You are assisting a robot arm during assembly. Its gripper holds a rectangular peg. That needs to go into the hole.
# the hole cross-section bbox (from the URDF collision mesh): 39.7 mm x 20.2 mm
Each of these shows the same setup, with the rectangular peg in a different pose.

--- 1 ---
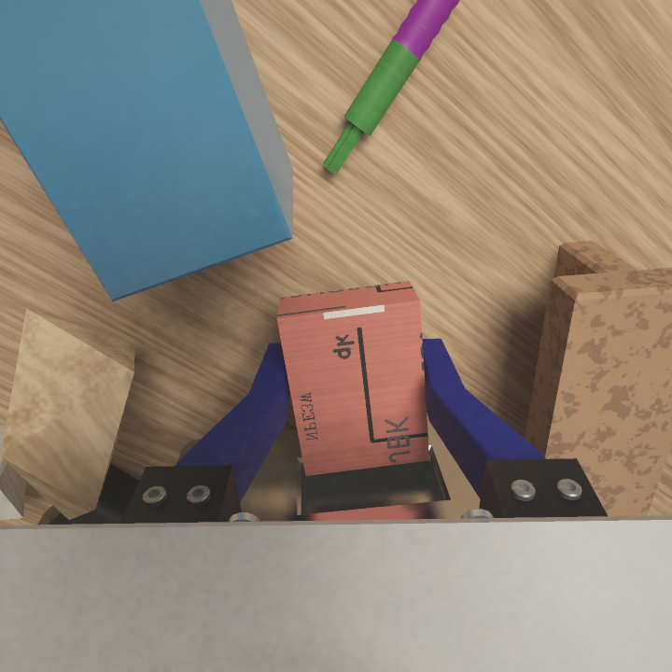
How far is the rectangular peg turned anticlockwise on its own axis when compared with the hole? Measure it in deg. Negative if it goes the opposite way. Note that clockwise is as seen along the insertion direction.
-1
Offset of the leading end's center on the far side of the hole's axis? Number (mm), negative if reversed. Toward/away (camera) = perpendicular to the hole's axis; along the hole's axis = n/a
5.5

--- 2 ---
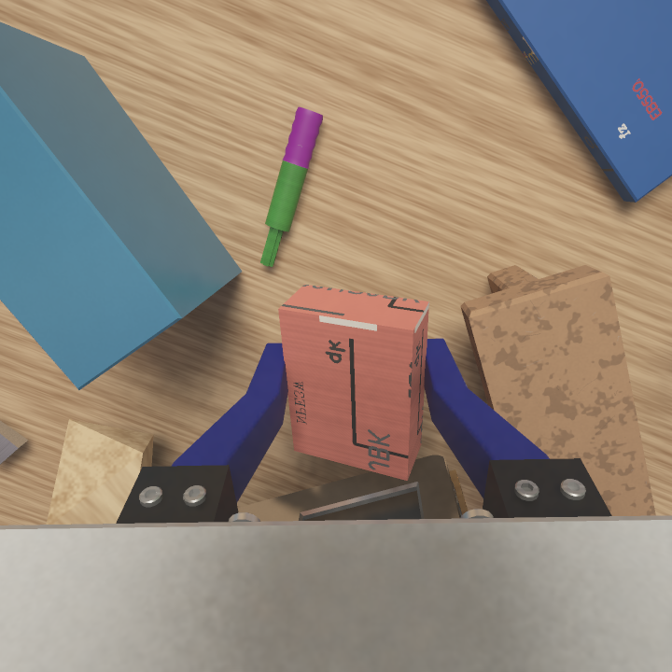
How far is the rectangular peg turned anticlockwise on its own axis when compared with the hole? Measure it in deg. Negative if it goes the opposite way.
-21
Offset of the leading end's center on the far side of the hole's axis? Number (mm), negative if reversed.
-2.1

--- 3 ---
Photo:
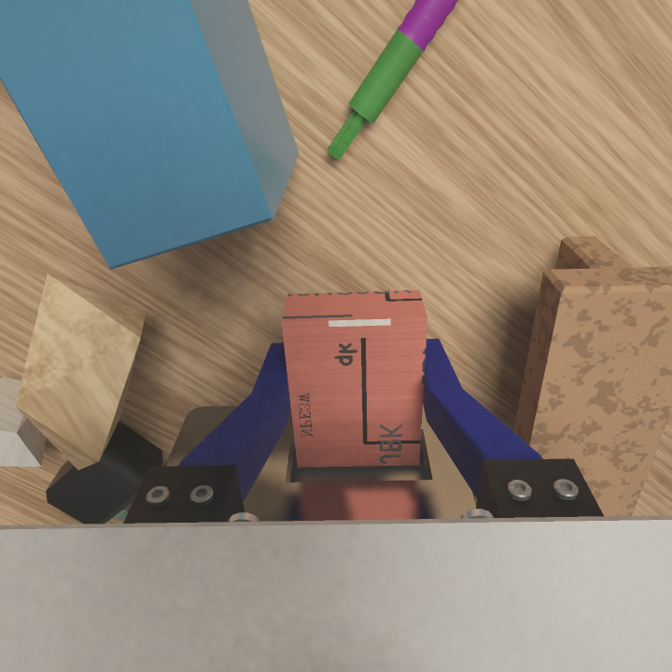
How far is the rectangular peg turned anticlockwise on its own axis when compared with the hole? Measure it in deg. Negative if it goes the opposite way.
0
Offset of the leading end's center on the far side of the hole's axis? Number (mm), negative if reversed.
0.0

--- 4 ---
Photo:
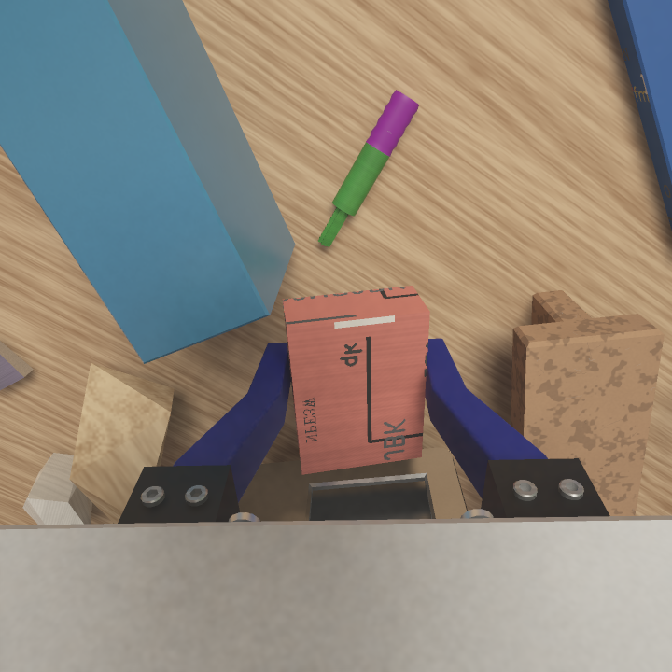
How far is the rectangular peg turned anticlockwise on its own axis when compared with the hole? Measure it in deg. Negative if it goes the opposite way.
10
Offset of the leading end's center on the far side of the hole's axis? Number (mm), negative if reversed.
-6.7

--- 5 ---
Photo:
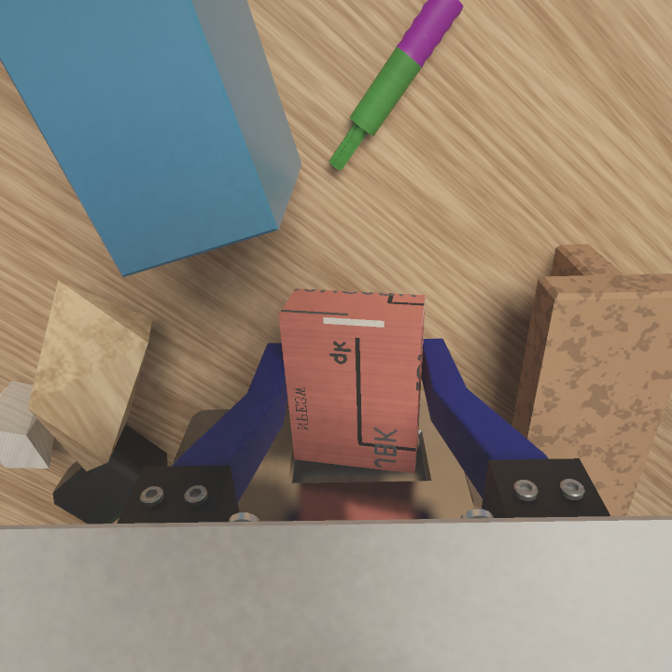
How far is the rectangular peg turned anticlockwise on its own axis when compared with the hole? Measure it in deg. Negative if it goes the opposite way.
-11
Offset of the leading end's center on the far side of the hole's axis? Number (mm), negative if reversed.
-3.1
